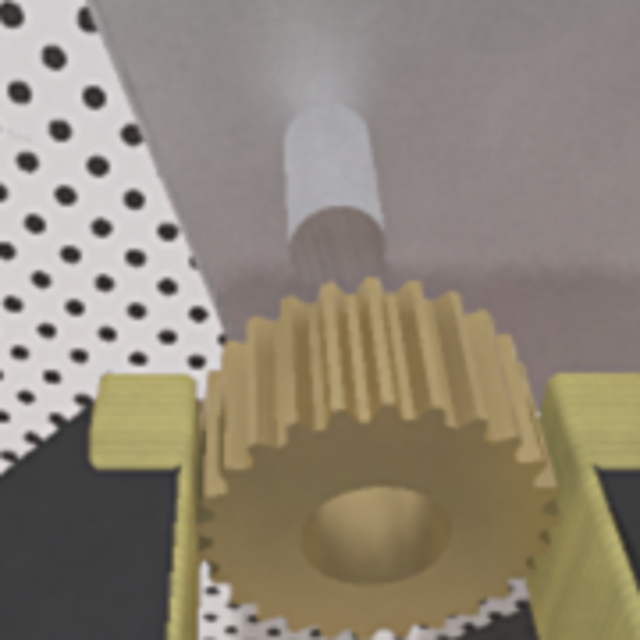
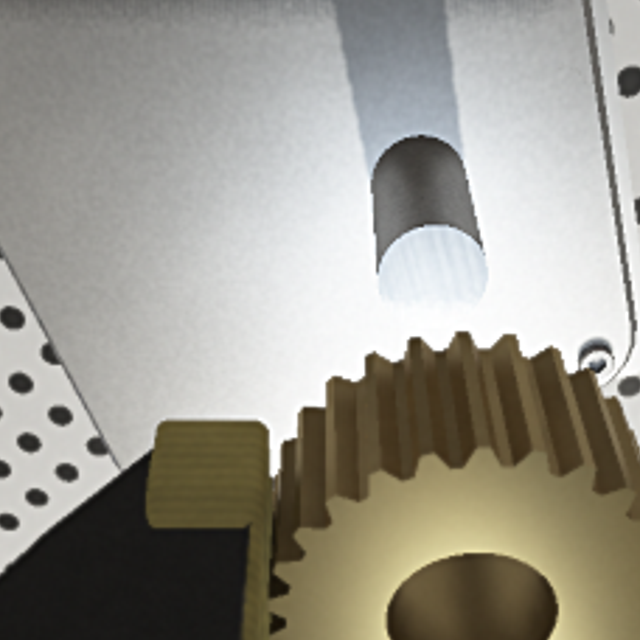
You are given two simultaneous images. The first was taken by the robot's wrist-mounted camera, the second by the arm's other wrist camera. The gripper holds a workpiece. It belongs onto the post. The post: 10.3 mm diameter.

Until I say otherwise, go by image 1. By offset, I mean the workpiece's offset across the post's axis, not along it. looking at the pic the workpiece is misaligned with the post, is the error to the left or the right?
to the right

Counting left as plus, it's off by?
-0.6 mm

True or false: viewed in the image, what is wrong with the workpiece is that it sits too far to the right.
True

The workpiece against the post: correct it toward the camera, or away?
away

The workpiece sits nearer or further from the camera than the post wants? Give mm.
Nearer, 2.9 mm.
